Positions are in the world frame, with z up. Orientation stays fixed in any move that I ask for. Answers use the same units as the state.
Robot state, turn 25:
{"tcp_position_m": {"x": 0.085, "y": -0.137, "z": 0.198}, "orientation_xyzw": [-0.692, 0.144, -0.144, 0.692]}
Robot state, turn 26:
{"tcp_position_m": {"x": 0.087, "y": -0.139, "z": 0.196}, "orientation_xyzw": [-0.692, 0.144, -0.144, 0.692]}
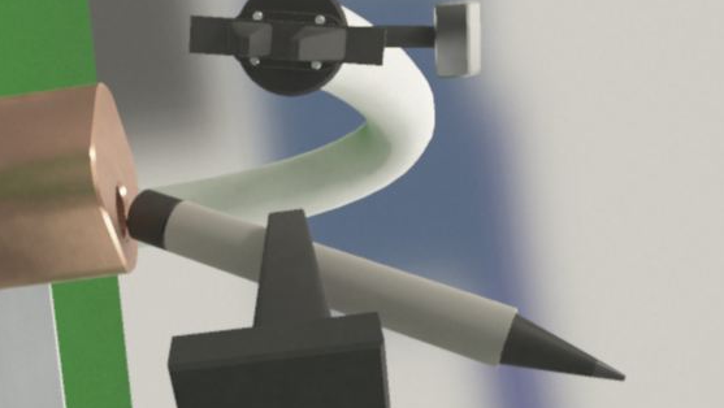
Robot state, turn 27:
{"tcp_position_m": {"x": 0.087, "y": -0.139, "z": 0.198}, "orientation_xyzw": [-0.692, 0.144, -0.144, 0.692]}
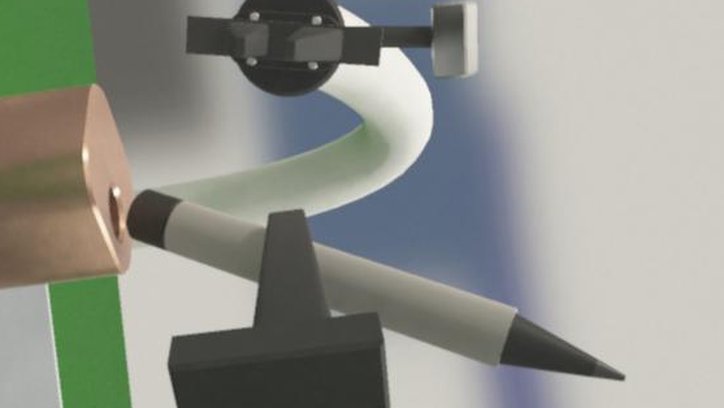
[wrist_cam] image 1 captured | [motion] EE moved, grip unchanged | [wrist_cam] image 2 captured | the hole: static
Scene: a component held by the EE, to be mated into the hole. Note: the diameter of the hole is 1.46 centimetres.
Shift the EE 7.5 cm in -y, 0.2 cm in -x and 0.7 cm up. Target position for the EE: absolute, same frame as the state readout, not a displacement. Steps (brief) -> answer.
Now at {"x": 0.087, "y": -0.139, "z": 0.198}
Move by {"x": -0.002, "y": -0.075, "z": 0.007}
x: 0.087 - 0.002 = 0.085
y: -0.139 - 0.075 = -0.214
z: 0.198 + 0.007 = 0.205
Answer: {"x": 0.085, "y": -0.214, "z": 0.205}
